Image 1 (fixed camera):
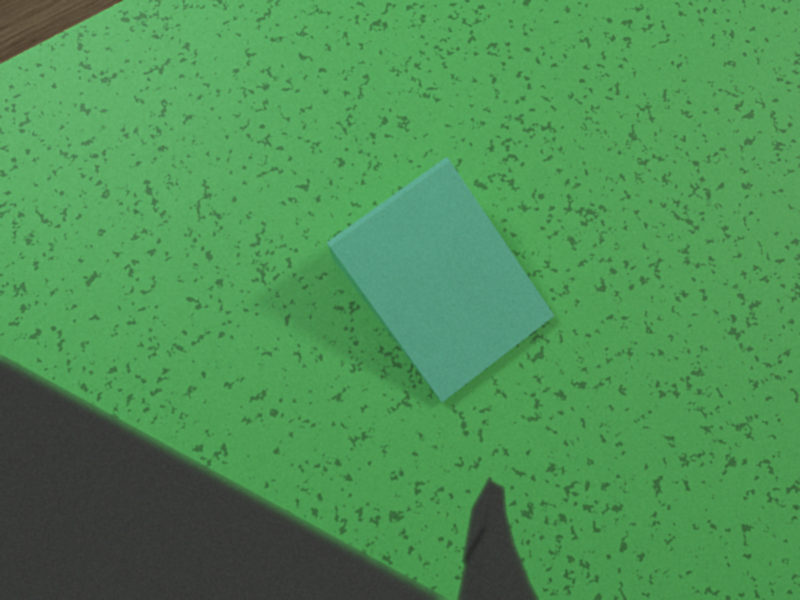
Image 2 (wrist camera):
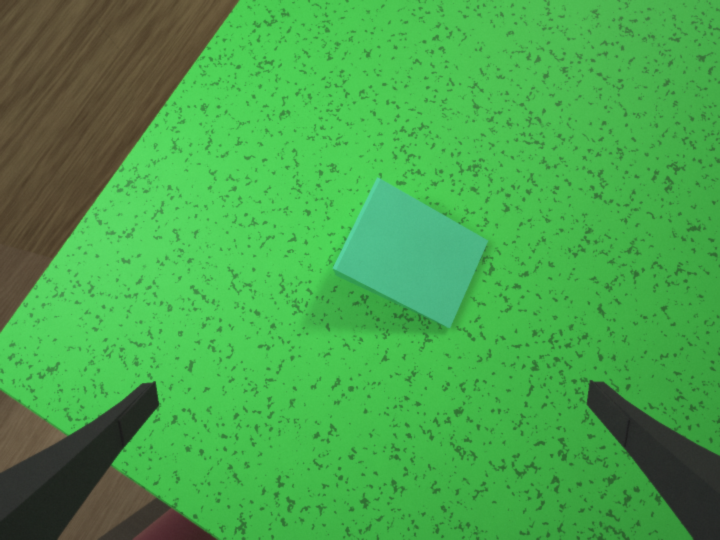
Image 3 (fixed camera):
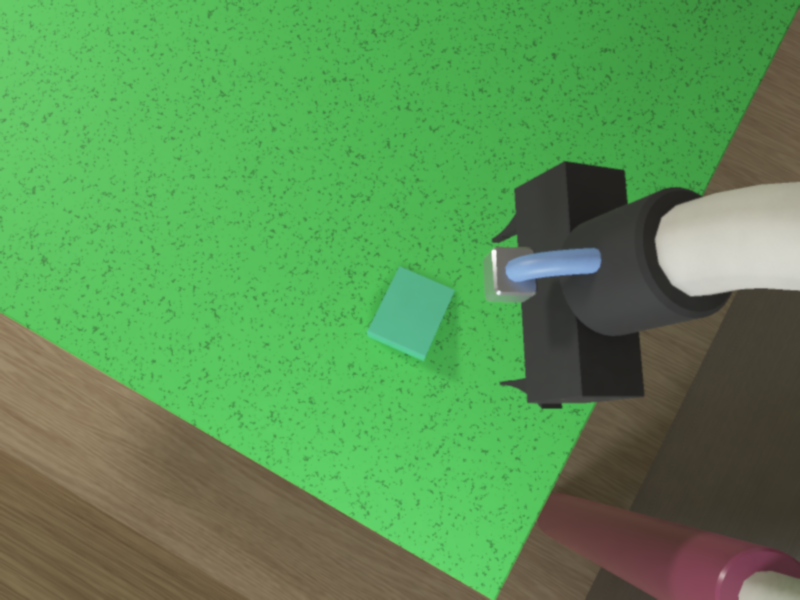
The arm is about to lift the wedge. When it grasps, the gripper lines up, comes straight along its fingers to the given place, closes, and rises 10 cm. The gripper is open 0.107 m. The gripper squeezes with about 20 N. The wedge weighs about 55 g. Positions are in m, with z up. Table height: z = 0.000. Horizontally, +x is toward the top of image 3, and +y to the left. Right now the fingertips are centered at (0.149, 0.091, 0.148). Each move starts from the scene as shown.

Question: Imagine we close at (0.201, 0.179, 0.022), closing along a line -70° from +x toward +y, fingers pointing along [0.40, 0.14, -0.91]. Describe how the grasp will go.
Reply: The fingers miss it, and close on air.

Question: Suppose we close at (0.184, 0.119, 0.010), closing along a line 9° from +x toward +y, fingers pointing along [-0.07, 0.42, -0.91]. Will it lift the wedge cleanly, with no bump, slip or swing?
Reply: No.

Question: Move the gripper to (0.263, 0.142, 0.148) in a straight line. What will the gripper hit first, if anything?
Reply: Nothing
